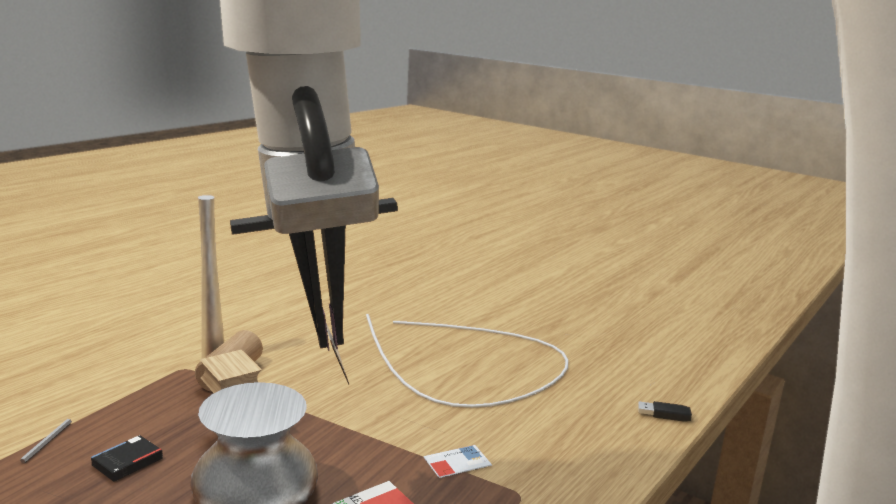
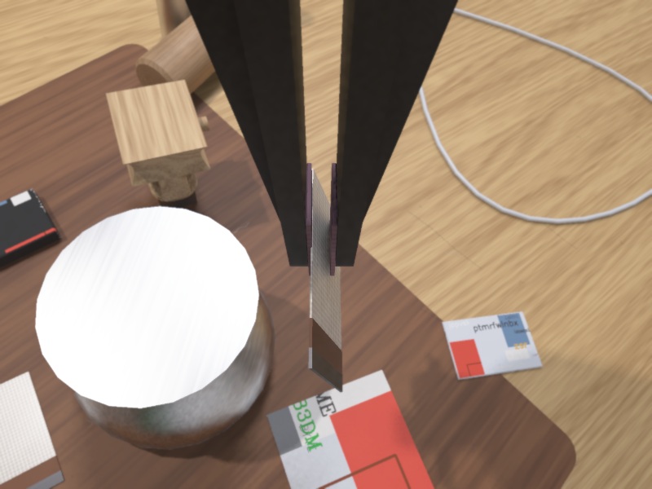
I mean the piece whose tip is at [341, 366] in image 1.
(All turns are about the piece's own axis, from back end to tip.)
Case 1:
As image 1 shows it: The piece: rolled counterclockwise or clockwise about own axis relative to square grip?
counterclockwise

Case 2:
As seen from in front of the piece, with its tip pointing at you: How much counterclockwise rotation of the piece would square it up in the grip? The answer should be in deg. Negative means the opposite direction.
-14.5

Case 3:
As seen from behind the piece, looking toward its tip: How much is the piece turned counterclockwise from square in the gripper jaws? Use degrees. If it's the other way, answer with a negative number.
-14.5

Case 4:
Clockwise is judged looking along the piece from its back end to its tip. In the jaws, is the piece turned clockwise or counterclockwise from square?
clockwise
